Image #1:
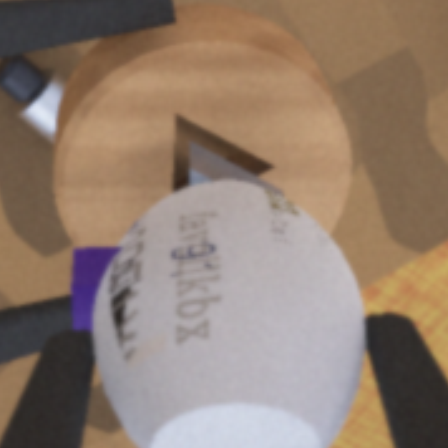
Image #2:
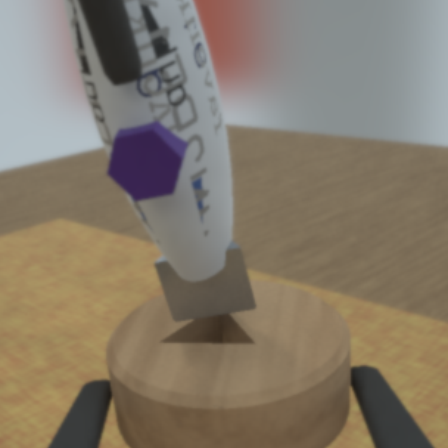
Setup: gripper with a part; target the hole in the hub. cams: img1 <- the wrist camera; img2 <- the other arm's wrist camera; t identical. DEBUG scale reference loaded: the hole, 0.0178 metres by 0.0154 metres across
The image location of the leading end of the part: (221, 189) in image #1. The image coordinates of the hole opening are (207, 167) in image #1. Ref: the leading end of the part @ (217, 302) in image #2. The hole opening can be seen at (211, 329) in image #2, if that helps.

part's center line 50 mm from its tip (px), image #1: (230, 349)
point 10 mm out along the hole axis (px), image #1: (214, 200)
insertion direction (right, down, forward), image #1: [-0.11, -0.49, 0.86]
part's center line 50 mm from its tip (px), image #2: (134, 22)
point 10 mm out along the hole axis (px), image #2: (207, 280)
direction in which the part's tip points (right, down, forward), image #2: [0.24, 0.82, 0.52]
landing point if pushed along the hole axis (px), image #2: (219, 324)
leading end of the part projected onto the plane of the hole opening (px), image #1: (218, 174)
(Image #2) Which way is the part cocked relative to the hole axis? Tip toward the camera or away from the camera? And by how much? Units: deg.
away, 4°
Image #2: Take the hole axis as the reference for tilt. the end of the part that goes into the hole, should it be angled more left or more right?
left
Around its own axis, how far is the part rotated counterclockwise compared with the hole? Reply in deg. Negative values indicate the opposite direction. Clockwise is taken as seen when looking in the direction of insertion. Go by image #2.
3
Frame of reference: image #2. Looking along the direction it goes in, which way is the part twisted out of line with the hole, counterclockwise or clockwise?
It's twisted 3° counterclockwise out of line.
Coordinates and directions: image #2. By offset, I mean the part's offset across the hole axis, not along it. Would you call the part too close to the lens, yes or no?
No
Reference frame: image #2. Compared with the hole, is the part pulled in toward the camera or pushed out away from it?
Pushed out
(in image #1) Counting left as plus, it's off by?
-1.3 mm
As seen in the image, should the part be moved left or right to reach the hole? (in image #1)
Left
